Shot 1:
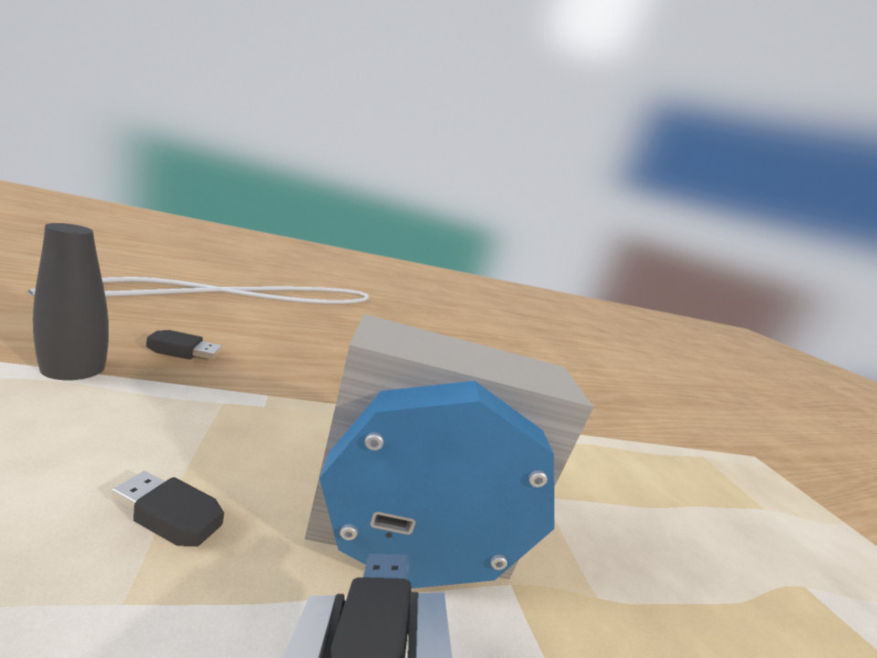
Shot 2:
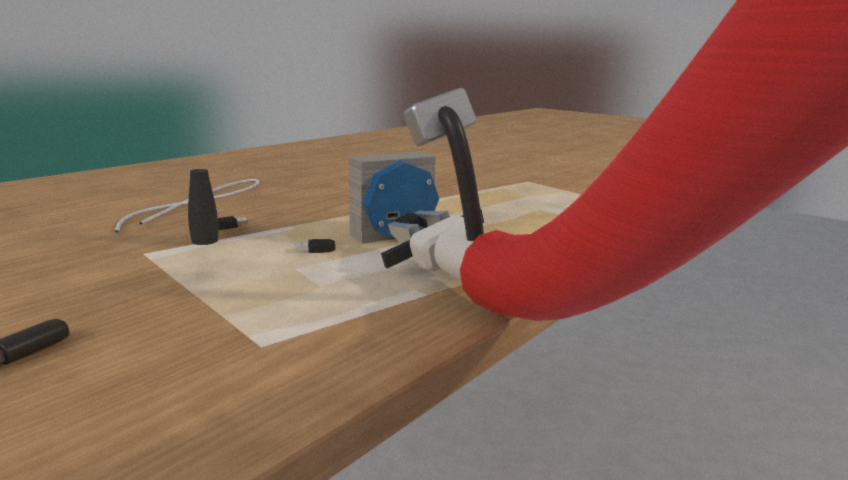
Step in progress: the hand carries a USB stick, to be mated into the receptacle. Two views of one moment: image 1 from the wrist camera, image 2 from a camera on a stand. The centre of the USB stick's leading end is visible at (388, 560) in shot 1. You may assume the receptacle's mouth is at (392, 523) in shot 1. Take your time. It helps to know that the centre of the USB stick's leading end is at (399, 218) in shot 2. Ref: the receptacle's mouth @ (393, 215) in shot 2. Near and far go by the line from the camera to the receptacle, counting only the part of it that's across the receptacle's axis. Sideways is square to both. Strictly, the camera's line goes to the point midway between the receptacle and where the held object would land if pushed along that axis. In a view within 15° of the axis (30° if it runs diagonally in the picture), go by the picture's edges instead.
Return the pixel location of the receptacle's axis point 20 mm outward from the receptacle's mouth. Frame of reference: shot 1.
(387, 578)

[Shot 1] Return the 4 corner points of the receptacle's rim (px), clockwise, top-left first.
(376, 514), (412, 521), (409, 532), (373, 525)

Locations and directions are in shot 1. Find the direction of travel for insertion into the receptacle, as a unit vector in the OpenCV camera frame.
[-0.02, -0.36, 0.93]

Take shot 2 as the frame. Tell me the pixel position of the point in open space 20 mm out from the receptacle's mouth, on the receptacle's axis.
(402, 220)

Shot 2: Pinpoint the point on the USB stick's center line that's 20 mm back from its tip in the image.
(406, 221)

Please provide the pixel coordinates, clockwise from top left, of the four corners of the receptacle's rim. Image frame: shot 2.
(387, 213), (398, 212), (398, 217), (387, 218)

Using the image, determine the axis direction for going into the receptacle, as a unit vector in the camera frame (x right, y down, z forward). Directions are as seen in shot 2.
[-0.49, -0.28, 0.83]

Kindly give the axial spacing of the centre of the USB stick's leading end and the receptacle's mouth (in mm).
14.1

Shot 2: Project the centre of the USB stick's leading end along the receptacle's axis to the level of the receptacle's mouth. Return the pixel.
(392, 215)

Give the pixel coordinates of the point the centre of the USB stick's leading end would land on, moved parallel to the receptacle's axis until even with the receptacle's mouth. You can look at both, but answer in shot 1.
(392, 523)

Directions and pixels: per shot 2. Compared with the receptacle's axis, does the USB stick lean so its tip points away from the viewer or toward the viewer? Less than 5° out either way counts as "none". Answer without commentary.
Away

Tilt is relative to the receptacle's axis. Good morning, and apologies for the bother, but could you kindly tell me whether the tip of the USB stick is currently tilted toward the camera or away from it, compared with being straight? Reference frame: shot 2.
Away

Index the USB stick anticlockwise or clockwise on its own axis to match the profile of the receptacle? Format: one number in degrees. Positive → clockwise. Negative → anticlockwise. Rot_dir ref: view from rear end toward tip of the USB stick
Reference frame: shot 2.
16.5

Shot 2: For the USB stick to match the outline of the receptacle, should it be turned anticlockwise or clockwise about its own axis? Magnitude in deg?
16.5° clockwise

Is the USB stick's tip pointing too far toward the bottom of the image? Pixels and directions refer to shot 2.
Yes
